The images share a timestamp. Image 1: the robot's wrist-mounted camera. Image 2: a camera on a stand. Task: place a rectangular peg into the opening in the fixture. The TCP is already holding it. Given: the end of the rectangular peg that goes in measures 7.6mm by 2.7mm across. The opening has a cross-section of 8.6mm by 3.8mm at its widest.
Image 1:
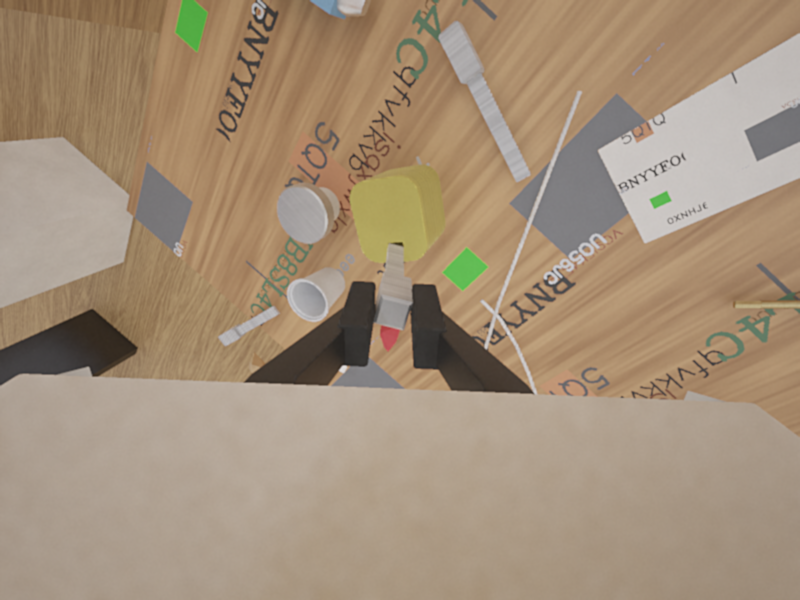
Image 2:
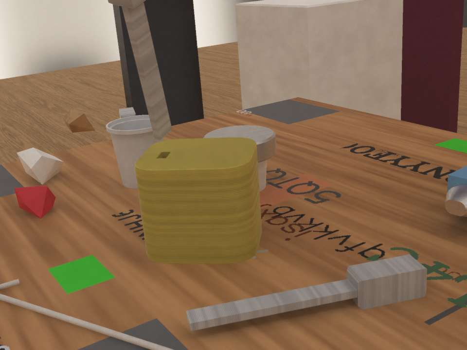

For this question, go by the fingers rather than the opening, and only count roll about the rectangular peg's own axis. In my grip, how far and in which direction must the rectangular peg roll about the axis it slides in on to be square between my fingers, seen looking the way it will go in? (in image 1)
13° counterclockwise
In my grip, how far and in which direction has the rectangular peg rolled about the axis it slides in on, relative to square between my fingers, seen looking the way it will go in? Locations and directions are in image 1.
13° clockwise
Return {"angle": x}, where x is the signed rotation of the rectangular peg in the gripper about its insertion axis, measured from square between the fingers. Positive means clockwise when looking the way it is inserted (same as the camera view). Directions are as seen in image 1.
{"angle": 13}
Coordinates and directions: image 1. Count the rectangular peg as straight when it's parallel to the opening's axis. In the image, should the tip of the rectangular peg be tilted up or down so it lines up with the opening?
up
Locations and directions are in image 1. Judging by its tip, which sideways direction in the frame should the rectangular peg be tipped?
Right
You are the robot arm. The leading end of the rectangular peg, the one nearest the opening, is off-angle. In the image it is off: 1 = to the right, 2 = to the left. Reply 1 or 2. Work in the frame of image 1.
2
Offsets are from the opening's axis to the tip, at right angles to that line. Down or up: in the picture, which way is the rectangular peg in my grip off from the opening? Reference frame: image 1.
up
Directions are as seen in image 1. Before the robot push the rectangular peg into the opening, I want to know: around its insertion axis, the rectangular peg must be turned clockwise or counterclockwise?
Counterclockwise
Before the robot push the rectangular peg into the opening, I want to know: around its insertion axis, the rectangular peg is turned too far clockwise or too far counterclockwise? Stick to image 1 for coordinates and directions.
Too far clockwise
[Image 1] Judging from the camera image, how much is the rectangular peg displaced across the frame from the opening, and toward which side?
3 mm toward the right
